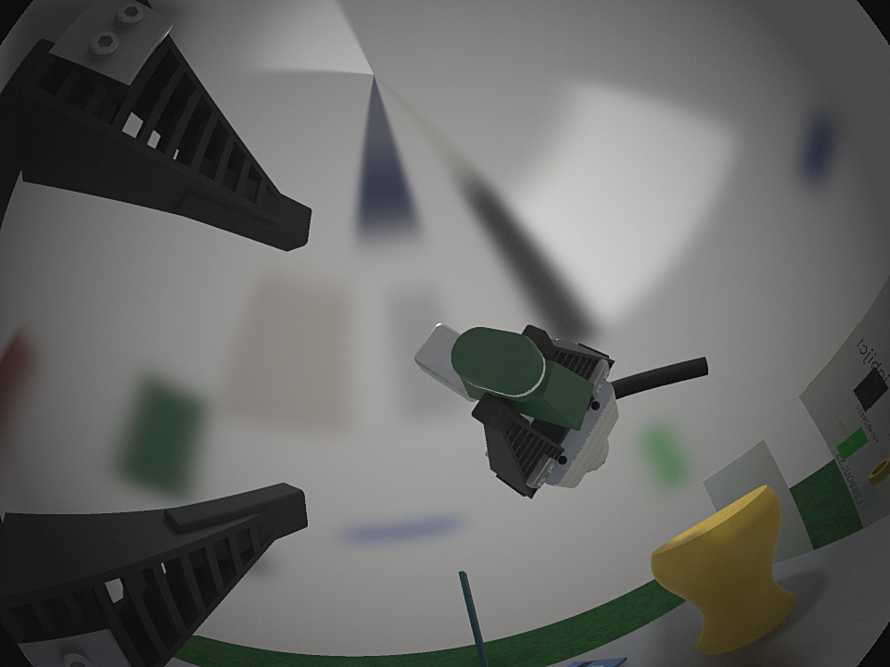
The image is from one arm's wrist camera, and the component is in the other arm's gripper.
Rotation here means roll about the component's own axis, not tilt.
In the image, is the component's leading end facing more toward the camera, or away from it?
Toward
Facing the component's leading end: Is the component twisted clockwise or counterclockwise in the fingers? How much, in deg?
13° counterclockwise
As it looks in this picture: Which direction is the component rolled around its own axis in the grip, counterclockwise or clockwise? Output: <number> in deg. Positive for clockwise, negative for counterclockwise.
-13
